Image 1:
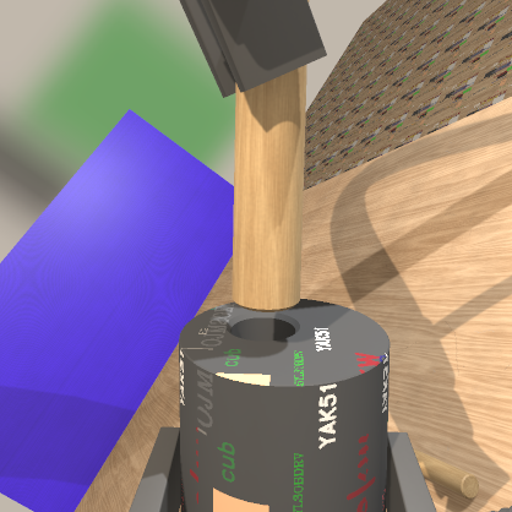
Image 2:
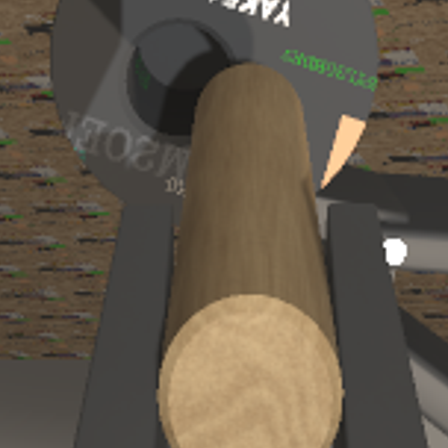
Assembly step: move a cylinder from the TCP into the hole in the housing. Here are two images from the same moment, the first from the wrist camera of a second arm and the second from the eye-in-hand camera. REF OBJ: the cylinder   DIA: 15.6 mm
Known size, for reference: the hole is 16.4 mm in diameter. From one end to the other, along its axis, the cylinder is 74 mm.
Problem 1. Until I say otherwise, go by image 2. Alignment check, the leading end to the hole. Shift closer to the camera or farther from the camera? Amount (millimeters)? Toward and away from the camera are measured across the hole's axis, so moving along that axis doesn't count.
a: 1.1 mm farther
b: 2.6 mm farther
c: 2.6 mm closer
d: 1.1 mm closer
d
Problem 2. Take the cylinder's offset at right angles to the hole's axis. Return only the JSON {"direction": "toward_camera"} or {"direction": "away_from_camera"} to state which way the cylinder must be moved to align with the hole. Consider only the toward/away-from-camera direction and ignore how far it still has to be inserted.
{"direction": "toward_camera"}
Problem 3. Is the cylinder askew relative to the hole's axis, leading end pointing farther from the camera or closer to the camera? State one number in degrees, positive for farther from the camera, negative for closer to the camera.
1.2
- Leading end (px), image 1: (265, 301)
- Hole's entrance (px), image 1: (263, 325)
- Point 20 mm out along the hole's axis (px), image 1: (263, 247)
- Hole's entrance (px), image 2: (178, 82)
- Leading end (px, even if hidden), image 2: (249, 118)
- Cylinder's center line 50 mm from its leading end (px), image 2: (249, 272)
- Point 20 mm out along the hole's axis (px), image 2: (170, 127)
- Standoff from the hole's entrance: 10.1 mm
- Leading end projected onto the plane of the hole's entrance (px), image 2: (249, 96)
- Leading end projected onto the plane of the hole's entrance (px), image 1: (265, 344)
